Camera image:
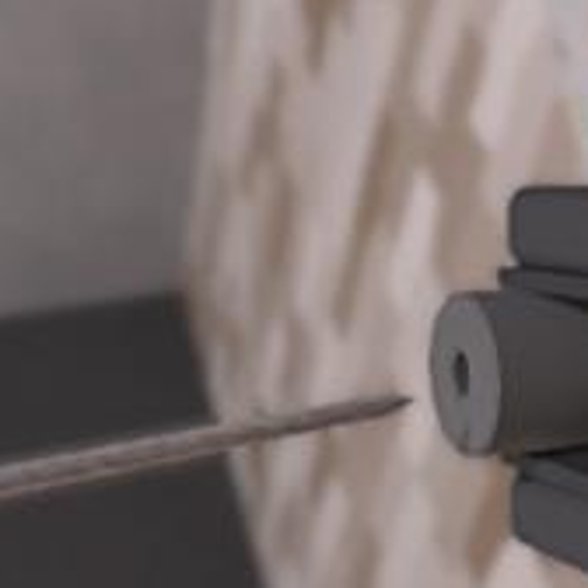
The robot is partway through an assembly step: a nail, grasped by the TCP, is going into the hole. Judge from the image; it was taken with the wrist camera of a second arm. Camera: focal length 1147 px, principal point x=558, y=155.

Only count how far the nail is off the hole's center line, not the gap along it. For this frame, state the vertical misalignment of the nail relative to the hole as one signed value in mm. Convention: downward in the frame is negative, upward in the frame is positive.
-1.5 mm

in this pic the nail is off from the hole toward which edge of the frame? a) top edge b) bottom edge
b

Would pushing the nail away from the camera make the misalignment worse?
No

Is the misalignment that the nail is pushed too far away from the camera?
No

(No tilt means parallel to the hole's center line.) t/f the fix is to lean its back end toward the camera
false

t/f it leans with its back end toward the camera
true

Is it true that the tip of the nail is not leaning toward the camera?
Yes

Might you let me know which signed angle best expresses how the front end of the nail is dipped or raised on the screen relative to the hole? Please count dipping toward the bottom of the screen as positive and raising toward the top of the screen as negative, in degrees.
-5°

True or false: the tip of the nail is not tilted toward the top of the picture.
False
